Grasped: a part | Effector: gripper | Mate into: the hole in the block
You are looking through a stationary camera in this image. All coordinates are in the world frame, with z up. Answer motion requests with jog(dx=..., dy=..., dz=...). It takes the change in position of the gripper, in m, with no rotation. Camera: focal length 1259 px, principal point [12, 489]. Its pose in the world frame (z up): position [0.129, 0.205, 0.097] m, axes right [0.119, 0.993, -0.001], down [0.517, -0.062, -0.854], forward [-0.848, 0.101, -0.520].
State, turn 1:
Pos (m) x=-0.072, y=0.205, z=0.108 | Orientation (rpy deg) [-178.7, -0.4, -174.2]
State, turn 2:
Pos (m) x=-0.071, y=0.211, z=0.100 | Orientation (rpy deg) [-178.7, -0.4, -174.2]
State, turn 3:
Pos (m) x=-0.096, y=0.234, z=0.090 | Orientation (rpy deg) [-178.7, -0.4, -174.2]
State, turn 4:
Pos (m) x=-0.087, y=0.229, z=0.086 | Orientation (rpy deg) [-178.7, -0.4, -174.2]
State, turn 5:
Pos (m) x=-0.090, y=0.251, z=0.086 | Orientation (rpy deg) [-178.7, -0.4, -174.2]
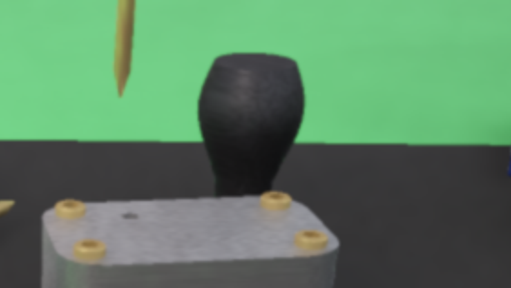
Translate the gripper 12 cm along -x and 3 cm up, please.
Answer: jog(dx=-0.120, dy=0.000, dz=0.030)

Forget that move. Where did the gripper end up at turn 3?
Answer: x=-0.096, y=0.234, z=0.090

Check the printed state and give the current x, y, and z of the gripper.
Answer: x=-0.090, y=0.251, z=0.086

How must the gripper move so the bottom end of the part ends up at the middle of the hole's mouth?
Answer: jog(dx=0.000, dy=0.003, dz=-0.022)
